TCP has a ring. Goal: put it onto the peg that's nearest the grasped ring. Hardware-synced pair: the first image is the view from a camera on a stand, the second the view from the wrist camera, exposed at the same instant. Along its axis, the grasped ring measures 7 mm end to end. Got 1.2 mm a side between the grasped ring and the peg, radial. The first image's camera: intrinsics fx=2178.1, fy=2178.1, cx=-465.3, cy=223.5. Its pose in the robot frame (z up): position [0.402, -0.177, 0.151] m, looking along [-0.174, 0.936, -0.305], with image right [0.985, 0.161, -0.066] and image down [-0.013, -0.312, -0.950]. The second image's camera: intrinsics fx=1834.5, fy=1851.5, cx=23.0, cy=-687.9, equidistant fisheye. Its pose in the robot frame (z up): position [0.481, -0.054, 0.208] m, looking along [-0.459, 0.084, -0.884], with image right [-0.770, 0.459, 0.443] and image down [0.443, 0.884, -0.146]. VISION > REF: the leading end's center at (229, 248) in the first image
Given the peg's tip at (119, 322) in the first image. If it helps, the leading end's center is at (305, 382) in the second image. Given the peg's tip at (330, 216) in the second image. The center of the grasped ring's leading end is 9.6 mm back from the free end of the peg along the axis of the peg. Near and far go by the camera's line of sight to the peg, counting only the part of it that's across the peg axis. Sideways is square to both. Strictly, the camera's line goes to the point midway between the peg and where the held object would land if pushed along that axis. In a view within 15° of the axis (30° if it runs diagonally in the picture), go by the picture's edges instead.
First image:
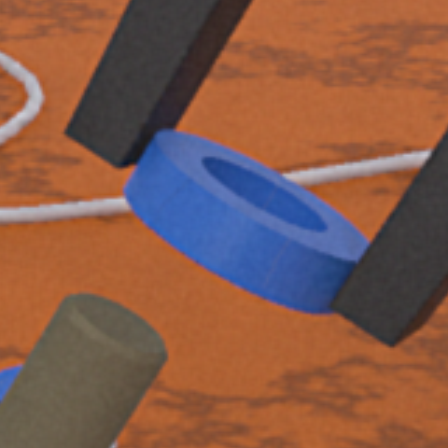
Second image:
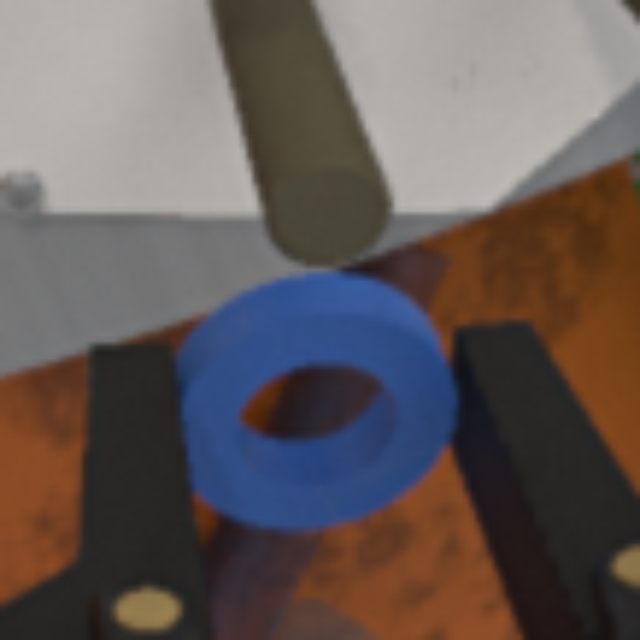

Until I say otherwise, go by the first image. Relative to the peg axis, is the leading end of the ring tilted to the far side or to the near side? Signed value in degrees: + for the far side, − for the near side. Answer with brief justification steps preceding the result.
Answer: If it were straight, the ring would be seen about 73° from end-on
It's seen about 76° from end-on
Its back end leans 76 - 73 = 3° to the far side, so its leading end points to the near side
=> -3

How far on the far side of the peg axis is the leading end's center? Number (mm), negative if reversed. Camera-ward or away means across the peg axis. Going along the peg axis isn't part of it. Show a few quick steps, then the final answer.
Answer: The first image: leading end at (229, 248), peg at (119, 322)
The second image: leading end at (305, 382), peg at (330, 216)
Let g be the gap along the axis, d the offset away from the first image's camera, and s the offset to the right in the first image
s ≈ 5.7 mm
In the first image it looks 13.2 mm out along the axis: 0.94 g + 0.34 d = 13.2
In the second image it looks 14.9 mm out along the axis: 0.51 g + 0.86 d - 0.1 s = 14.9
Solving: g = 9.6 mm, d = 12.3 mm
=> +12.3
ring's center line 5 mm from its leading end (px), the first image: (253, 210)
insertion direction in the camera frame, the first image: [-0.39, 0.82, 0.42]
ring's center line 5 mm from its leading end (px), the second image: (313, 412)
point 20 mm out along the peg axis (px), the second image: (364, 322)
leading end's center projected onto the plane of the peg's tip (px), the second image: (292, 331)
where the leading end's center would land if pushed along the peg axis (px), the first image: (184, 318)
